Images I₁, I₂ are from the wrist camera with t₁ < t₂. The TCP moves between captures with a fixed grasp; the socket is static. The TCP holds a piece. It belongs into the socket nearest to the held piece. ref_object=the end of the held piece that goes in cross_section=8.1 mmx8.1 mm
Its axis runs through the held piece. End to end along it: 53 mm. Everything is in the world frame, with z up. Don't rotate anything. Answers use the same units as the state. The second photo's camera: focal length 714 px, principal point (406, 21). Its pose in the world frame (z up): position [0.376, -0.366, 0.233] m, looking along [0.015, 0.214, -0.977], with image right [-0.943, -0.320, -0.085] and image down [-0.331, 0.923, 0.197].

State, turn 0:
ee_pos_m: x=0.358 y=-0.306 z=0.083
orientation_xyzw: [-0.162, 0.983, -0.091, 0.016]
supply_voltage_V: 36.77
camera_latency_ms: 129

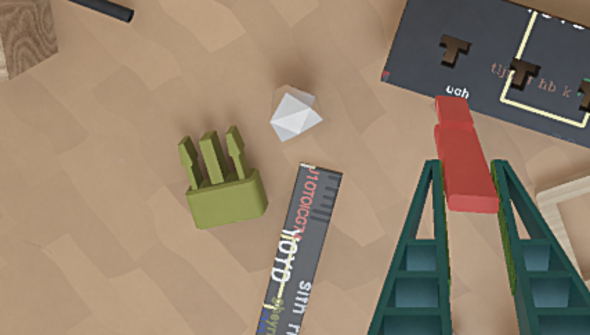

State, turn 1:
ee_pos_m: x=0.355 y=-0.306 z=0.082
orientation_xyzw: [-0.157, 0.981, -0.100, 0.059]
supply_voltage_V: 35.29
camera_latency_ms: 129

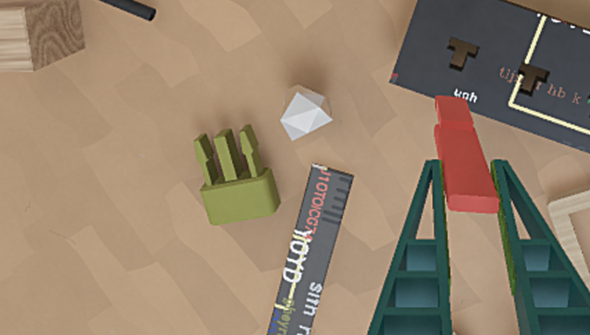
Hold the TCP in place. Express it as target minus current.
x=0.000 y=0.000 z=0.000
